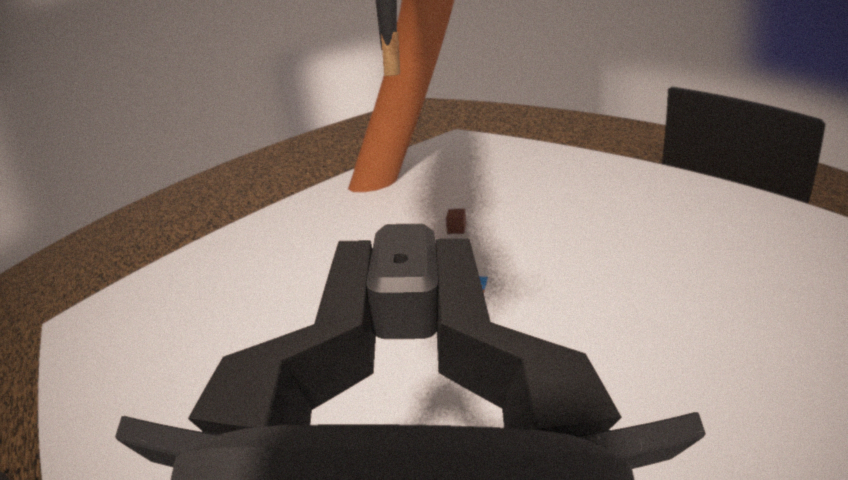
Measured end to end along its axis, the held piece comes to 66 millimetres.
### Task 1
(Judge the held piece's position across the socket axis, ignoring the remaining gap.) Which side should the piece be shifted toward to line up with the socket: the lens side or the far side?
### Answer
the far side
